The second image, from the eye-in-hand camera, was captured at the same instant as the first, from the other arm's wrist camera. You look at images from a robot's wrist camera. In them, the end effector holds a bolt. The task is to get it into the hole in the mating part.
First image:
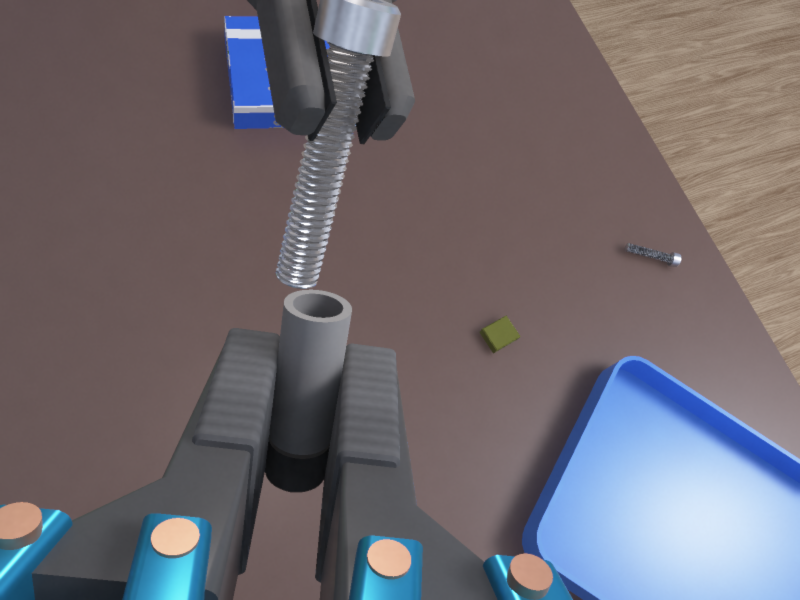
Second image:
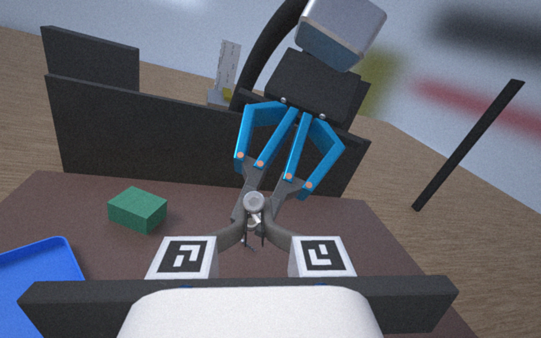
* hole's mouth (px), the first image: [318, 305]
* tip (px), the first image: [296, 278]
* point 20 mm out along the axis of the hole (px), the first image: [336, 170]
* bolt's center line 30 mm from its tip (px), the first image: [348, 58]
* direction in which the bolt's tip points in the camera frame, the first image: [-0.27, 0.85, 0.44]
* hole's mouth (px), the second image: [251, 219]
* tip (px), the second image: [257, 217]
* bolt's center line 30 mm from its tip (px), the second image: [254, 205]
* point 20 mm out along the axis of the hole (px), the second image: [251, 213]
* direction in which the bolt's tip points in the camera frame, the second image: [0.00, 0.39, 0.92]
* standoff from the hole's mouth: 4.5 mm
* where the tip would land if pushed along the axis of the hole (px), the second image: [257, 218]
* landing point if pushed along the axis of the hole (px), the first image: [292, 307]
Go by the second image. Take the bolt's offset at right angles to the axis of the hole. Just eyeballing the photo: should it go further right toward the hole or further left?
It should go further left.
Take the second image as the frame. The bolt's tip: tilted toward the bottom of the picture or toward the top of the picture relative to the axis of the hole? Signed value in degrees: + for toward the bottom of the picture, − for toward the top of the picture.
3
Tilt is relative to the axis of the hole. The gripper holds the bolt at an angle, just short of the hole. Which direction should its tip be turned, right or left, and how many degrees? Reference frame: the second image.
Left, 5 degrees
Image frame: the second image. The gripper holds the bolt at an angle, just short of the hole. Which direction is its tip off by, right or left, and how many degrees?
Right, 5 degrees
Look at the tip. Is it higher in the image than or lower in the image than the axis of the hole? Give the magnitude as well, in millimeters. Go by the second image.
higher, 0.2 mm
